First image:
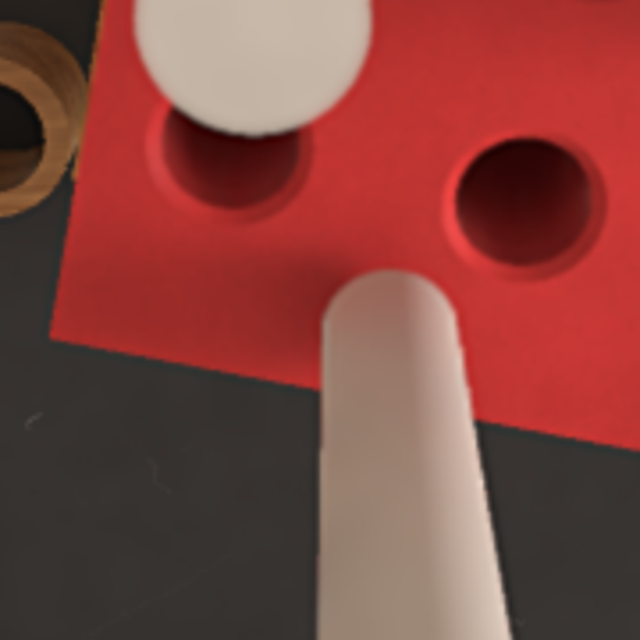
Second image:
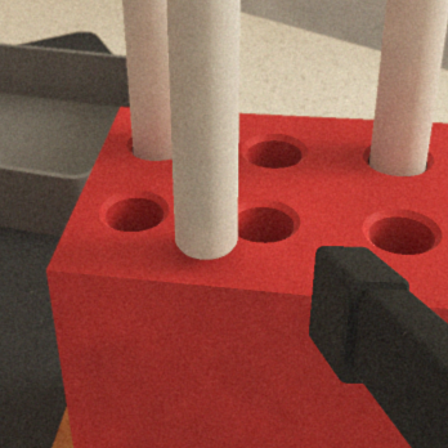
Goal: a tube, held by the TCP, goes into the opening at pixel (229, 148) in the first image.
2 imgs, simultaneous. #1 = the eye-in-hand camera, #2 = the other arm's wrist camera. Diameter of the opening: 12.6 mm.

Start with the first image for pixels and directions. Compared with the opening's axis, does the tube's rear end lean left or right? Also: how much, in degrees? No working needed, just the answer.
0°
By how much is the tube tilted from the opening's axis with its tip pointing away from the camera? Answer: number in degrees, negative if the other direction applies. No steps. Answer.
1
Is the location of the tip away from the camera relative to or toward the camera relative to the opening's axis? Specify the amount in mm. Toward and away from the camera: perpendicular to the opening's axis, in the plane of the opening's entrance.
away, 15.2 mm
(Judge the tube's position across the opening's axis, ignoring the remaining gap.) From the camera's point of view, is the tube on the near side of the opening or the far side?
The far side.
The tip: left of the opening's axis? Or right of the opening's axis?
right
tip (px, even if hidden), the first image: [389, 327]
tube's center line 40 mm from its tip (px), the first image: [407, 568]
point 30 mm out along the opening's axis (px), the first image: [201, 283]
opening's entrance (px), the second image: [133, 210]
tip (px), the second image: [206, 242]
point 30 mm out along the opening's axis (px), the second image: [124, 84]
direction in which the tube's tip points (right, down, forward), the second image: [0.07, 0.84, 0.54]
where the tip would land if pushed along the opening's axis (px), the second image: [206, 255]
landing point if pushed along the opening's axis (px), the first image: [388, 313]
